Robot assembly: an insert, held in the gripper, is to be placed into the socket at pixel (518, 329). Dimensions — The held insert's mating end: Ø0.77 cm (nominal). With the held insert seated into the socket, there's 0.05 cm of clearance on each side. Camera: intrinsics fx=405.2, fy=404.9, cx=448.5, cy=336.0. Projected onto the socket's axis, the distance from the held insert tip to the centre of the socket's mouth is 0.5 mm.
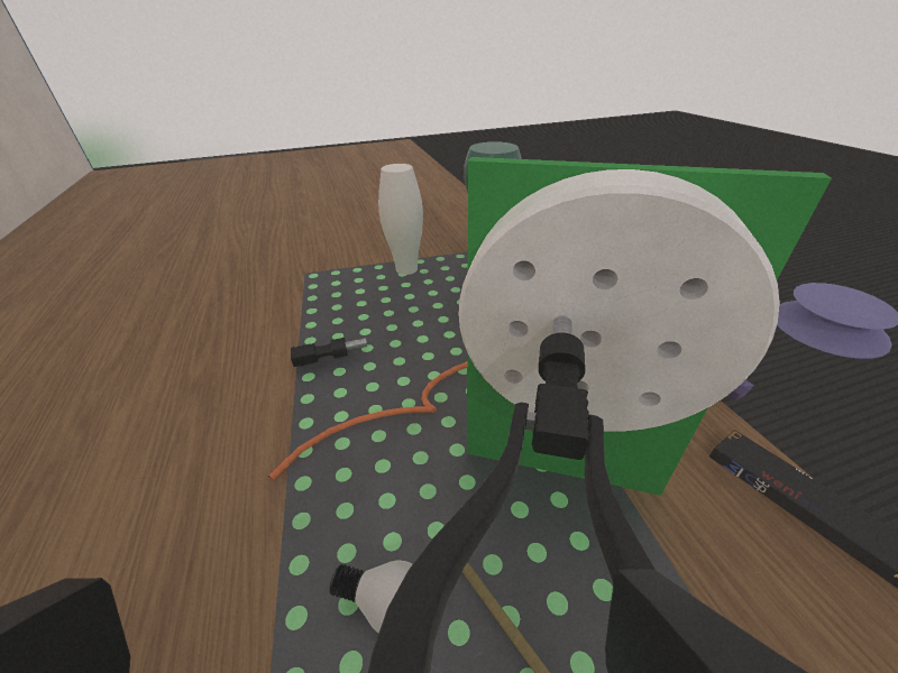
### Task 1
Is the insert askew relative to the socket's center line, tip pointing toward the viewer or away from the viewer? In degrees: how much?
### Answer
away, 0.1°
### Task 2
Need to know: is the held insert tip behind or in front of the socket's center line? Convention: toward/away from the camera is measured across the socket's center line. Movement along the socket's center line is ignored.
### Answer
in front
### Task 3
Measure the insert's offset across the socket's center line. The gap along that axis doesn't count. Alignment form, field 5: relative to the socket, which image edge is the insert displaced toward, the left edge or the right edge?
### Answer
Right edge
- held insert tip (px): [562, 323]
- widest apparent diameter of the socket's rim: 20 px
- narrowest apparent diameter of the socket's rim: 16 px
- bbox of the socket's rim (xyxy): [508, 320, 528, 337]
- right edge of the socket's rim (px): [528, 330]
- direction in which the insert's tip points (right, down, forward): [0.23, -0.60, 0.77]
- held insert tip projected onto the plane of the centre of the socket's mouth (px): [562, 322]
